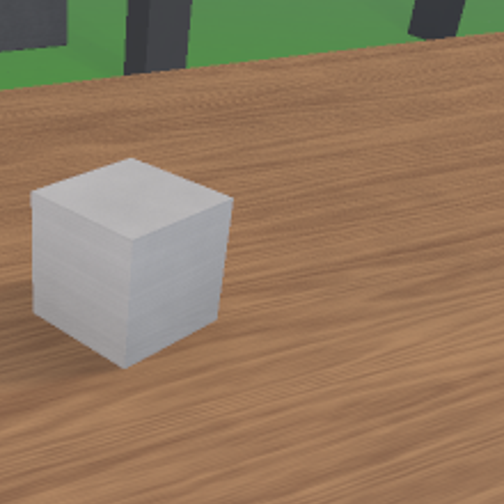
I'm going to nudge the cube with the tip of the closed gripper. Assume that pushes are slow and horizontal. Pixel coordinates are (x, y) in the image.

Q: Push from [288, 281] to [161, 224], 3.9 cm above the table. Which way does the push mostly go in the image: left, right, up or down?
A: left

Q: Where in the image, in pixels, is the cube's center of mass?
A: [128, 258]

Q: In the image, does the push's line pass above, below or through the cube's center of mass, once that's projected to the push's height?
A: Through it

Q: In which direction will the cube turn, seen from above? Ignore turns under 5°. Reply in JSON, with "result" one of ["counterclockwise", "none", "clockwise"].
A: {"result": "none"}
